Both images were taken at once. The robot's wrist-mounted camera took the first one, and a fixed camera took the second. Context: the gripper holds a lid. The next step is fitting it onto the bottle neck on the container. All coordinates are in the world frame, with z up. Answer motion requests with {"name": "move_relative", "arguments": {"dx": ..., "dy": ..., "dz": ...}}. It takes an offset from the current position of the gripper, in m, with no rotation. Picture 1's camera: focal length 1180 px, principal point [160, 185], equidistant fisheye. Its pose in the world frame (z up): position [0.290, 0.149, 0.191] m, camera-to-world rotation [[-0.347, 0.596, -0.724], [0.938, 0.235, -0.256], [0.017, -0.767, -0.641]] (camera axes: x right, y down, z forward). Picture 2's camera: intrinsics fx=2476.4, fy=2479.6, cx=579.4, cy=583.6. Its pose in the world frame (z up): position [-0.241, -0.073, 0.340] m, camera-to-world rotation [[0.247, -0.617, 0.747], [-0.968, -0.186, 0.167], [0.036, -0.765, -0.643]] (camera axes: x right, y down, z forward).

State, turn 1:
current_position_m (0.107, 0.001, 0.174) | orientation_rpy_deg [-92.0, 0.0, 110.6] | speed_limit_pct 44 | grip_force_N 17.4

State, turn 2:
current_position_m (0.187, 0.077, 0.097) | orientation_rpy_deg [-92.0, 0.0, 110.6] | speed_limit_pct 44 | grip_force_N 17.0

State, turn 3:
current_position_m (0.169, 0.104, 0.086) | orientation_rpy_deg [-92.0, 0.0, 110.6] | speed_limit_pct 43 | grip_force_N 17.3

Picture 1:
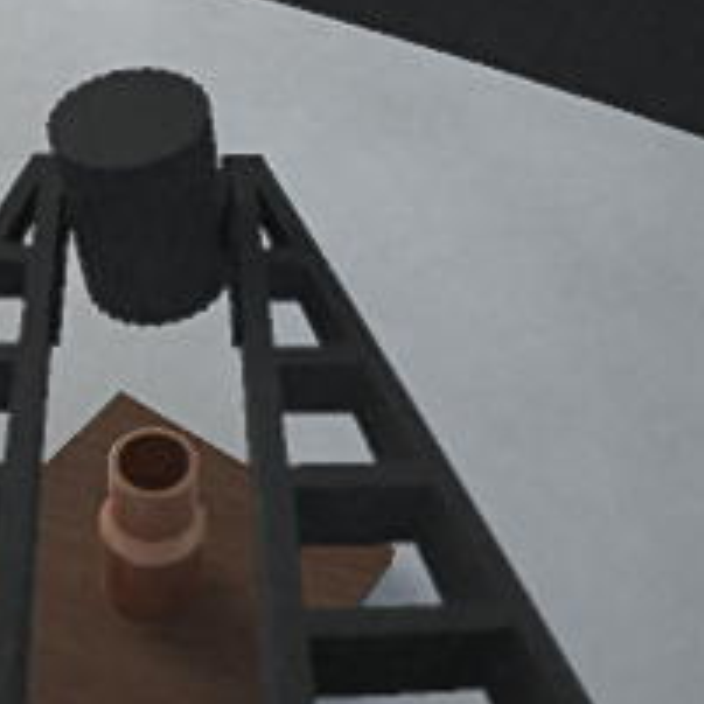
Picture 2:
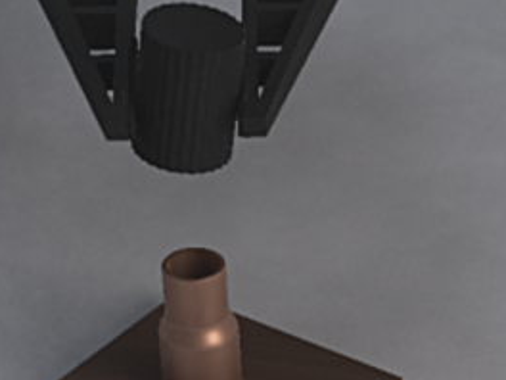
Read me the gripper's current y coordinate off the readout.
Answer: 0.104
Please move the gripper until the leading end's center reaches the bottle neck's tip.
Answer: {"name": "move_relative", "arguments": {"dx": 0.008, "dy": 0.003, "dz": -0.033}}
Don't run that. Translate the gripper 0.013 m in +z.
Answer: {"name": "move_relative", "arguments": {"dx": 0.000, "dy": 0.000, "dz": 0.013}}
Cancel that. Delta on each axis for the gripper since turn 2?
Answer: (-0.018, 0.027, -0.011)
